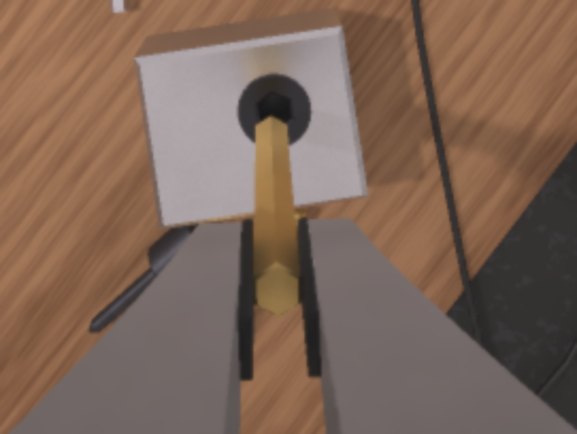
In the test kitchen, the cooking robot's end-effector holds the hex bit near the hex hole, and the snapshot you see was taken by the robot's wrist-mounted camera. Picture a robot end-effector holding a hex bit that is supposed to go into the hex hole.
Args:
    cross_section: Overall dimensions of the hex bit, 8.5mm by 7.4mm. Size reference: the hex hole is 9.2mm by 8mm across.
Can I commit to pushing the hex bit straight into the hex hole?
No. Twist the hex bit 6.5 degrees counterclockwise, as seen from its tail end. Move the hex bit 1.0 mm right and 1.6 mm toward the camera. Then push it straight in.
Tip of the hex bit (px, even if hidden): (271, 133)
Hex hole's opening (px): (274, 112)
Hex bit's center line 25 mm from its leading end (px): (273, 180)
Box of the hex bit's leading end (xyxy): [257, 118, 285, 148]
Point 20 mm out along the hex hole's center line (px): (276, 144)
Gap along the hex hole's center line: 9.2 mm
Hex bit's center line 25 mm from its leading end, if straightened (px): (273, 180)
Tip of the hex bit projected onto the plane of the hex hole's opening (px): (270, 119)
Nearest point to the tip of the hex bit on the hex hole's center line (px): (275, 126)
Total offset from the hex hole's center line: 1.9 mm
